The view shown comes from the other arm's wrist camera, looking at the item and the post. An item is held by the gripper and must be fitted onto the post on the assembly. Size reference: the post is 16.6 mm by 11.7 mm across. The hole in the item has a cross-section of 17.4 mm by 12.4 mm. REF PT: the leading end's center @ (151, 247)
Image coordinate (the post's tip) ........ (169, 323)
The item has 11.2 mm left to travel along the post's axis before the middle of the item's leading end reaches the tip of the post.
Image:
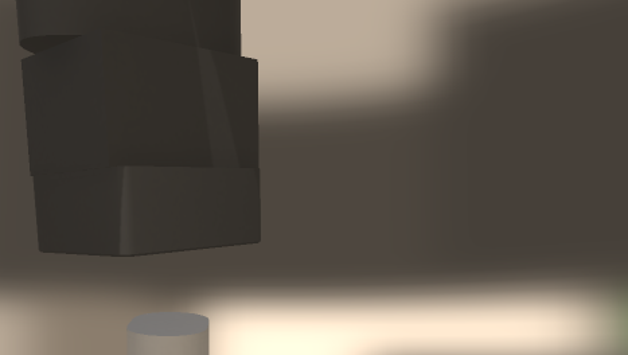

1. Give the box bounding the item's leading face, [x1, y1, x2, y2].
[34, 240, 265, 257]
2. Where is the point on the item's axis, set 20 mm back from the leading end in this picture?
(144, 102)
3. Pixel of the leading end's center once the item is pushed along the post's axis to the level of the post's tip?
(151, 322)
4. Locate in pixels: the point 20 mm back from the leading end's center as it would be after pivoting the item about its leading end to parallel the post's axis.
(150, 101)
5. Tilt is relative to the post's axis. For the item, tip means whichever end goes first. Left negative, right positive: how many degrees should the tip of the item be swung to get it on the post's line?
-2°
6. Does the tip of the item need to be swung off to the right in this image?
No.
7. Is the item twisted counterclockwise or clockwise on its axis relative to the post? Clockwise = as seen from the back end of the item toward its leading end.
clockwise
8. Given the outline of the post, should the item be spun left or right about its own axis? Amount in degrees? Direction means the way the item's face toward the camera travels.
right, 41°
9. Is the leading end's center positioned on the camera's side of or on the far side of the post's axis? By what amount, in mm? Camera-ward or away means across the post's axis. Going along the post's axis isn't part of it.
far side, 0.2 mm
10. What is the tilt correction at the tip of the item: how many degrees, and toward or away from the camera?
2° away from the camera
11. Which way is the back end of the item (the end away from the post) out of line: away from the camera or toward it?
Away from the camera
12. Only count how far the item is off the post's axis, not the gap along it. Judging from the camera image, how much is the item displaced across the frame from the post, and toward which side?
2.6 mm toward the left
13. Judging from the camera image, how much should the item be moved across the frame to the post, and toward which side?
2.6 mm toward the right
